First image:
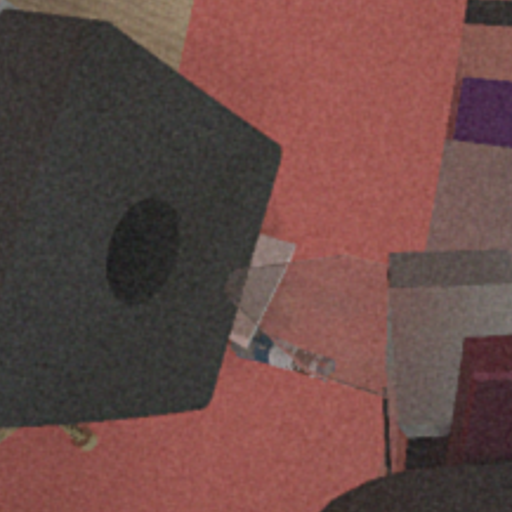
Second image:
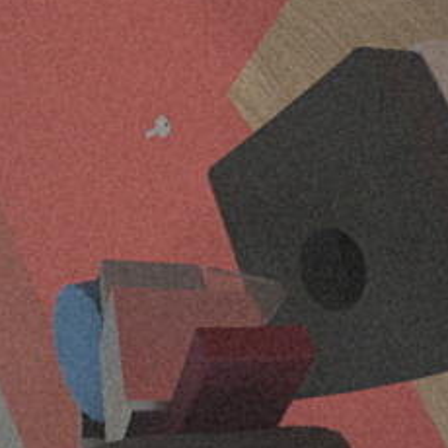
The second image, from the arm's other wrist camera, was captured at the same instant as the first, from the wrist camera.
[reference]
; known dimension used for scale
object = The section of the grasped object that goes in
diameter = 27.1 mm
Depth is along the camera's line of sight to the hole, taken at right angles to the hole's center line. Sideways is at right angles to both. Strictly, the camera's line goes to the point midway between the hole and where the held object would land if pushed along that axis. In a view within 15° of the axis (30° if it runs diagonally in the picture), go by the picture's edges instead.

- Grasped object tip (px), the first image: [233, 283]
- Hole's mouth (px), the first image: [145, 251]
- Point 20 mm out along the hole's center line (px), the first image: [210, 275]
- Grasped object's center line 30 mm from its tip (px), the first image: [354, 321]
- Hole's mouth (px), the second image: [331, 270]
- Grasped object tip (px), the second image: [276, 292]
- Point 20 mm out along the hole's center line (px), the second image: [291, 285]
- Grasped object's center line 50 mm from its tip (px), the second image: [132, 340]
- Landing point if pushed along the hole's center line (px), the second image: [331, 271]
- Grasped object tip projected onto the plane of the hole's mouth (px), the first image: [143, 251]
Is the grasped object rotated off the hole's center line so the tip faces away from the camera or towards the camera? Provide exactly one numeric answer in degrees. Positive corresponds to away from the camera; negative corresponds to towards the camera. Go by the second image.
0
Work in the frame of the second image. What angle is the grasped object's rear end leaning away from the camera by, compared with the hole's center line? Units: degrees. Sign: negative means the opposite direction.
0
